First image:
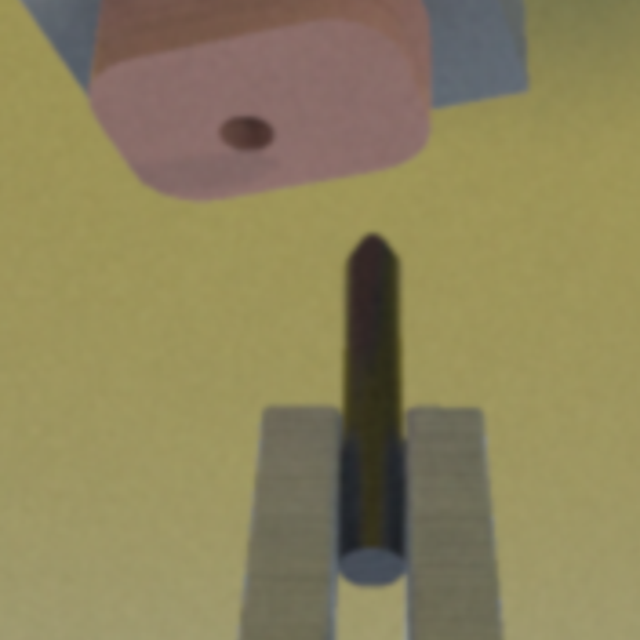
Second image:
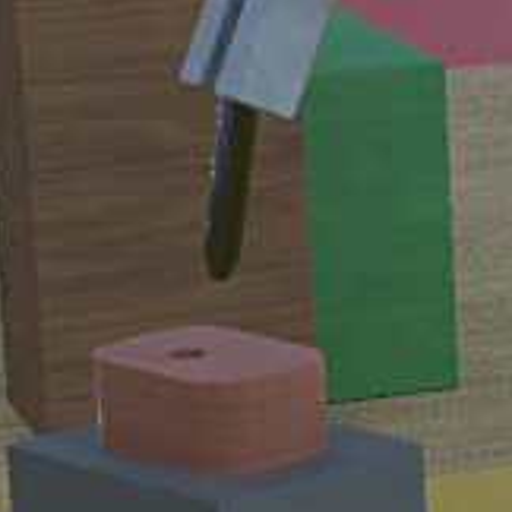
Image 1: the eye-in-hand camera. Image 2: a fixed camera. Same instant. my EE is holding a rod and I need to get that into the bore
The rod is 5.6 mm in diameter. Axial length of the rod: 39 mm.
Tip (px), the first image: (373, 241)
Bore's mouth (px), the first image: (246, 133)
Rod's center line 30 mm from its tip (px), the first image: (372, 482)
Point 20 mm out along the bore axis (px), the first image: (236, 294)
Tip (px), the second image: (218, 279)
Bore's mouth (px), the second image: (187, 353)
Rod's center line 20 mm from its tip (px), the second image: (236, 141)
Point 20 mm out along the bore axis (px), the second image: (178, 220)
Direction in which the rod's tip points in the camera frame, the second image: [-0.15, 0.96, 0.22]
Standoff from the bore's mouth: 14 mm
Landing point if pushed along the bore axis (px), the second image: (224, 372)
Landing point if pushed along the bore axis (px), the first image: (374, 133)
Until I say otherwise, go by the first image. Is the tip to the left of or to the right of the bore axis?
Right
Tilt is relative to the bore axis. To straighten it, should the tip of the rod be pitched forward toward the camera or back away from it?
The tip should be pitched forward toward the camera.
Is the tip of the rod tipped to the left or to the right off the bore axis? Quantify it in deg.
Right, 0.3°
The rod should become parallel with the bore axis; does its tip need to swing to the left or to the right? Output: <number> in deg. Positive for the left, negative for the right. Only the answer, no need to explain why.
0.3
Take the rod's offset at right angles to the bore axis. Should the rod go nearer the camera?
No
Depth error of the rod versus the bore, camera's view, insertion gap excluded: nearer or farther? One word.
nearer
